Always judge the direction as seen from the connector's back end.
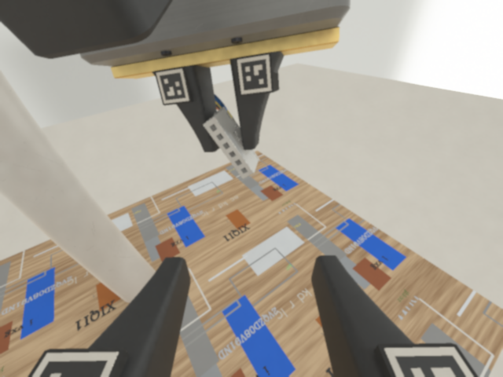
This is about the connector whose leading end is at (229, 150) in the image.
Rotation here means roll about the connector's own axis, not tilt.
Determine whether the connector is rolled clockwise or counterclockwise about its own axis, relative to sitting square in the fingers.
Clockwise
